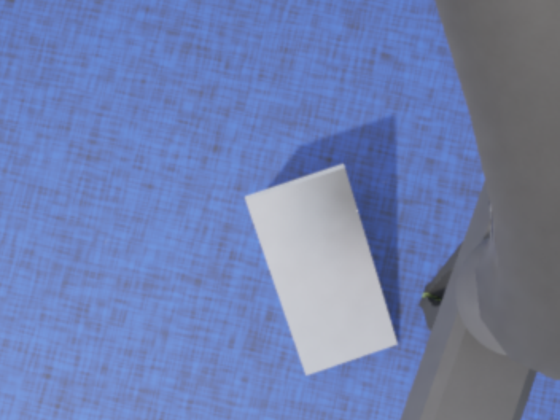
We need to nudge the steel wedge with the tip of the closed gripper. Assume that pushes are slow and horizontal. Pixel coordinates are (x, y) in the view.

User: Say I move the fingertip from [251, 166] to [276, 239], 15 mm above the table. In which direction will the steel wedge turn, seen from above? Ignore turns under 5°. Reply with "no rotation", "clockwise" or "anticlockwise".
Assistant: anticlockwise
